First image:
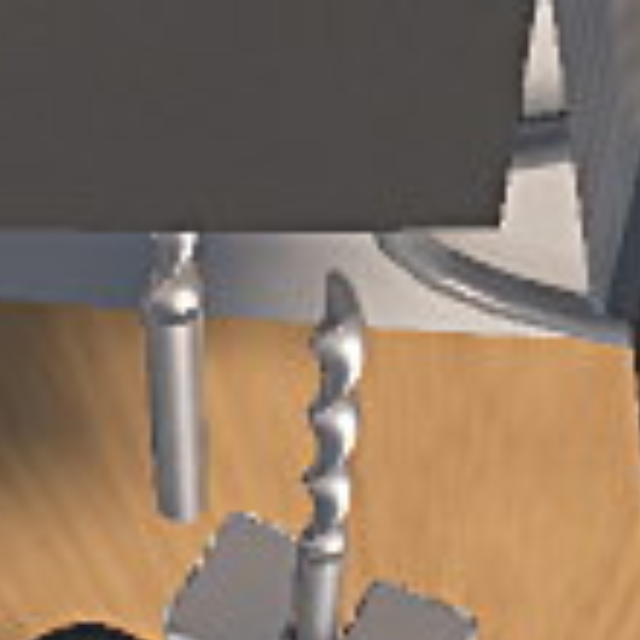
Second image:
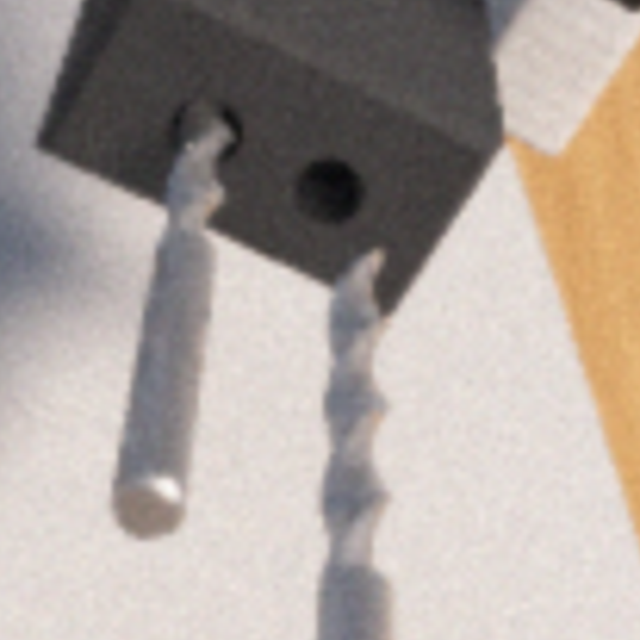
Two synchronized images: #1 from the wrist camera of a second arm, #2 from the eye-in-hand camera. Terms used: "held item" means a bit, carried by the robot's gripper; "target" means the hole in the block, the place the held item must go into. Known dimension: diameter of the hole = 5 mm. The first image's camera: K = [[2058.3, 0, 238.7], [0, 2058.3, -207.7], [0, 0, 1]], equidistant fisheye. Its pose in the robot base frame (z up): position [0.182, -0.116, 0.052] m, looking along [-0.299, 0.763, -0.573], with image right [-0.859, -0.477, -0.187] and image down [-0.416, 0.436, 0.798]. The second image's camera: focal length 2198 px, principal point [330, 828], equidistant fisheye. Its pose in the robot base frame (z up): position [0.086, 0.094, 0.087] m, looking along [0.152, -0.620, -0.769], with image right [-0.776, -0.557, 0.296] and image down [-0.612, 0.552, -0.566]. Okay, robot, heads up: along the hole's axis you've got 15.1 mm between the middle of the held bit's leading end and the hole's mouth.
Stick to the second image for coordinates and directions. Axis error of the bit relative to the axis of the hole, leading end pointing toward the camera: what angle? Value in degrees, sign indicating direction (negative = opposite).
0

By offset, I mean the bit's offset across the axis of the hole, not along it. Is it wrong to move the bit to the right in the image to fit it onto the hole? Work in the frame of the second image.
Yes

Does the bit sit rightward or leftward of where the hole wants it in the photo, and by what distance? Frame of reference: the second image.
Rightward, 2 mm

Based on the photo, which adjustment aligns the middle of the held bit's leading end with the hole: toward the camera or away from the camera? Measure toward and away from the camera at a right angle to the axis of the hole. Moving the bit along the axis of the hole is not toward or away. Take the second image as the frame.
Away

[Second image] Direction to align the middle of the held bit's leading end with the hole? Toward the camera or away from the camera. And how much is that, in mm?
Away, 1 mm
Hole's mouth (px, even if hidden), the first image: [329, 116]
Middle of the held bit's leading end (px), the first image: [340, 293]
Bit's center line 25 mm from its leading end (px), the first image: [326, 480]
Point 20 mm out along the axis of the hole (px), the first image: [319, 306]
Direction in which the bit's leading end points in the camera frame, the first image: [0.00, -0.73, -0.68]
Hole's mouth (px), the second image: [329, 191]
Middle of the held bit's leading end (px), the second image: [358, 271]
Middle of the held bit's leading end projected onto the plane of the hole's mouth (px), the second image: [359, 172]
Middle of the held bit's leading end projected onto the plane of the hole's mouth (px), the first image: [350, 147]
